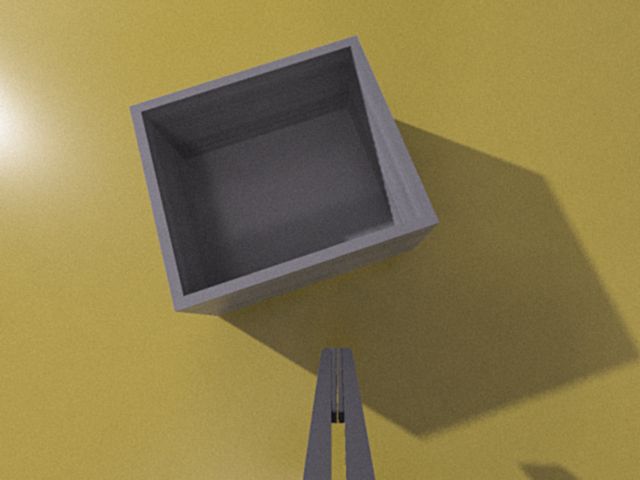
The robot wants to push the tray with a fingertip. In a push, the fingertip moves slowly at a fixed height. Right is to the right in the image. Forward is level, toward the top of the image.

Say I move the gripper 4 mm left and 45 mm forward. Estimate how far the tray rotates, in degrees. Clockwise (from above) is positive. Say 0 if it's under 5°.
-6

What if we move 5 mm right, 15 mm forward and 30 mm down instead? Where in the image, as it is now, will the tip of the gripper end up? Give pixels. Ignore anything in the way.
[348, 311]

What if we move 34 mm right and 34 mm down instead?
[418, 348]

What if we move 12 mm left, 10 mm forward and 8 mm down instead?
[302, 323]

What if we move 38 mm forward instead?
[335, 242]

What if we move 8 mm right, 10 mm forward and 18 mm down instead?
[357, 323]

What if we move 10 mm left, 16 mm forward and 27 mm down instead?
[312, 309]

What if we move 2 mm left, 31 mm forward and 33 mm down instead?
[331, 276]
